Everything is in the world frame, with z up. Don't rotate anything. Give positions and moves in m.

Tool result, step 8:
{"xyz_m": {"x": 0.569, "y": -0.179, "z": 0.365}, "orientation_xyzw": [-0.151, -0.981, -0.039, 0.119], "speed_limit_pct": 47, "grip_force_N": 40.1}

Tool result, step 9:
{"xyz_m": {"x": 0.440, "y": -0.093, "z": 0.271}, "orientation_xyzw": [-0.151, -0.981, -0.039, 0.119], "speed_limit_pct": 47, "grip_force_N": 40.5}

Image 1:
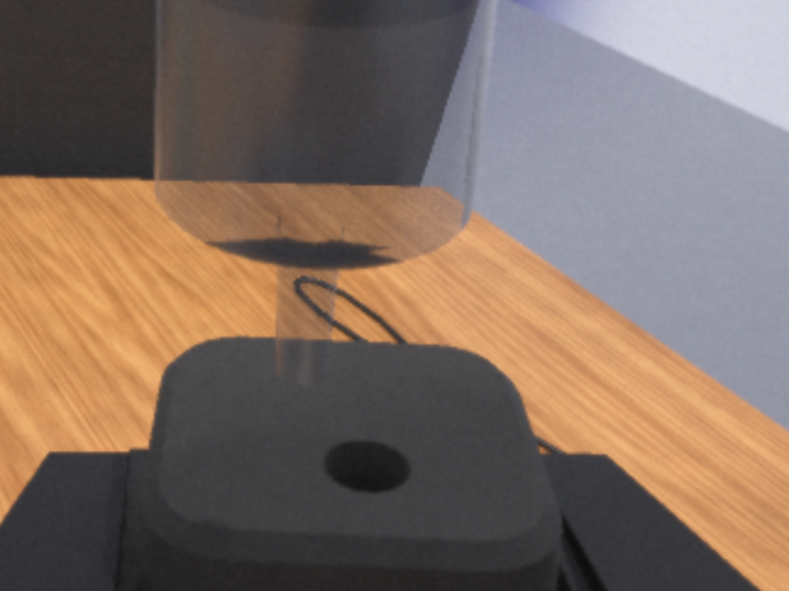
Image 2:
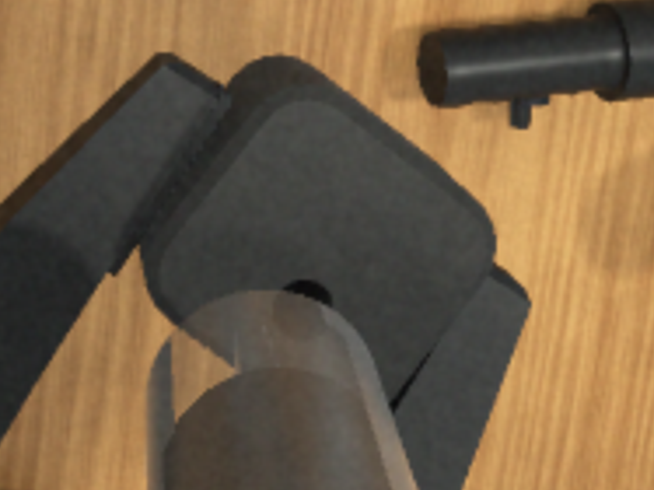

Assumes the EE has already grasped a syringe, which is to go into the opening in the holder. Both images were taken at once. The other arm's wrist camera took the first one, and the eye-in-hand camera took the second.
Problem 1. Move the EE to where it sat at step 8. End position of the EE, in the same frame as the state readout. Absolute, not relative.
{"x": 0.569, "y": -0.179, "z": 0.365}
